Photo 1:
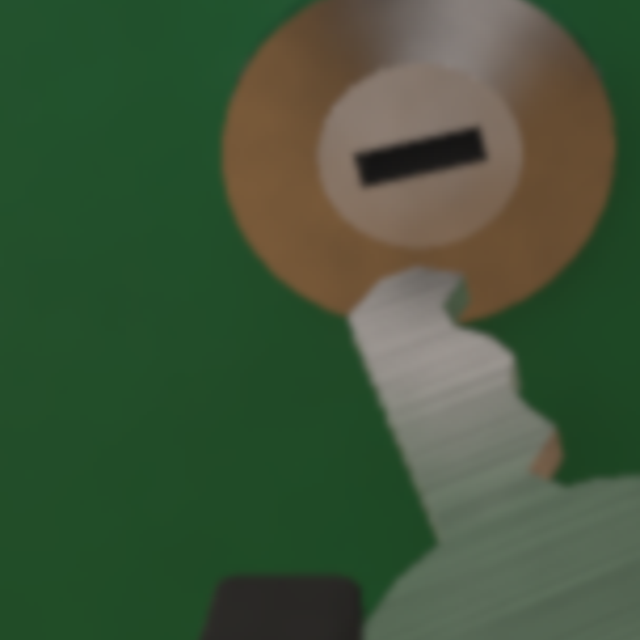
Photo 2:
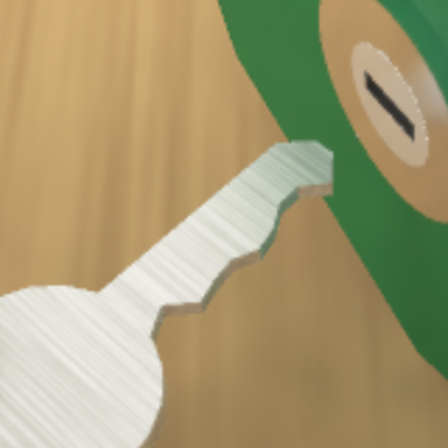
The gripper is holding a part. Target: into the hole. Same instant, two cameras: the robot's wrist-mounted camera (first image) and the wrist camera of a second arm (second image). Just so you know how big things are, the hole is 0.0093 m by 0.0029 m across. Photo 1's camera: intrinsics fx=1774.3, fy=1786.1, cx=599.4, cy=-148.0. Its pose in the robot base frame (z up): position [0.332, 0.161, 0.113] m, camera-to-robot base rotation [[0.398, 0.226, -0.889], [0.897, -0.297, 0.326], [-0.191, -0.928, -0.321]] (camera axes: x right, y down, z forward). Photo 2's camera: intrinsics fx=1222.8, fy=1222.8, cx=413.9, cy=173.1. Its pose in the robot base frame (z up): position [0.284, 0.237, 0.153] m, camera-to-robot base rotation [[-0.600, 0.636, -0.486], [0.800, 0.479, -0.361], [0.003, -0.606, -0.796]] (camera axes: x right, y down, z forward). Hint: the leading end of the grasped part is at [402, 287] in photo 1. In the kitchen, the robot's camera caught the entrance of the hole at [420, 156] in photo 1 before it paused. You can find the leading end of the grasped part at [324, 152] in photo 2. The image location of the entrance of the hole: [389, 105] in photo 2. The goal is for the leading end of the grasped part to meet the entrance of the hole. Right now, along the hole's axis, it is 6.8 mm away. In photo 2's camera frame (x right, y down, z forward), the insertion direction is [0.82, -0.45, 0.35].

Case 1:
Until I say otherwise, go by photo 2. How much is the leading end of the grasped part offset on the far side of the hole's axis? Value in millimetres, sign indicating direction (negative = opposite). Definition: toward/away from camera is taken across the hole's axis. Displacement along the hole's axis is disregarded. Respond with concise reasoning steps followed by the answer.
Photo 2: leading end at [324, 152], hole at [389, 105]
Photo 1: leading end at [402, 287], hole at [420, 156]
Let g be the gap along the axis, d the offset away from photo 2's camera, and s the offset downward in photo 2
s ≈ 1.3 mm
In photo 2 it looks 8.6 mm out along the axis: 0.93 g + 0.35 d = 8.6
In photo 1 it looks 8.8 mm out along the axis: 0.46 g + 0.82 d + 0.34 s = 8.8
Solving: g = 6.9 mm, d = 6.3 mm
Final answer: +6.3

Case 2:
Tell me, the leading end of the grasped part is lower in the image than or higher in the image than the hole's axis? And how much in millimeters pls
1.3 mm lower

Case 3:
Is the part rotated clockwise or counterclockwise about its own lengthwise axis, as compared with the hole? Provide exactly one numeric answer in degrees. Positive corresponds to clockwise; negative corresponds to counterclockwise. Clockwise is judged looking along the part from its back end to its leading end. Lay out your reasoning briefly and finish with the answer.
Across its leading end, its midline runs from [316, 146] to [333, 159]
Matched to the hole, that would run from [316, 146] to [333, 159]
So it's rolled about 0°
Final answer: 0

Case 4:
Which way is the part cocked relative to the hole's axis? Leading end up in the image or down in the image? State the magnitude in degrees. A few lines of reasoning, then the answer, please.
Leading end at [324, 152]
30 mm back along its center line: [114, 336]
If it were straight, that would be at [72, 285]
The difference has a component of 63.0 px down in the image
At about 10.07 px/mm, that's 63.0 / 10.07 = 6.3 mm
Its back end leans asin(6.3 / 30) = 12° that way, so its leading end points up in the image
Final answer: 12° up

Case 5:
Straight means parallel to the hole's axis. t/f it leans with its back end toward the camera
true

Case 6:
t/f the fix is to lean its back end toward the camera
false

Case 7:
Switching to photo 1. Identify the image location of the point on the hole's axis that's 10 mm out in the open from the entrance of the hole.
[420, 227]

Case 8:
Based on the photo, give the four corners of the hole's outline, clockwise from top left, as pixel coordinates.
[352, 153], [480, 124], [488, 160], [361, 188]

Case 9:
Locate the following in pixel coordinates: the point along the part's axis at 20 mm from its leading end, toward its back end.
[482, 447]

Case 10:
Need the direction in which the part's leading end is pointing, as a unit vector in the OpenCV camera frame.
[-0.34, -0.25, 0.91]

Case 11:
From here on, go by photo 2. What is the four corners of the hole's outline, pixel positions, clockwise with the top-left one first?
[364, 69], [414, 124], [414, 142], [365, 87]

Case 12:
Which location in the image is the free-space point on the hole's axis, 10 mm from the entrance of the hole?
[309, 147]

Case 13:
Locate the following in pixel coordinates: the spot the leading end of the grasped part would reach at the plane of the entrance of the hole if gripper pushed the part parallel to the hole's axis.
[376, 125]

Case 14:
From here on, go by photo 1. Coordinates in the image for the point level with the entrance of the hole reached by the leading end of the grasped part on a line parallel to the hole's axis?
[403, 236]

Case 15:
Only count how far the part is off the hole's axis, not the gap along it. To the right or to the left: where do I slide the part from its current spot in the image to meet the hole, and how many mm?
To the right, 1.2 mm
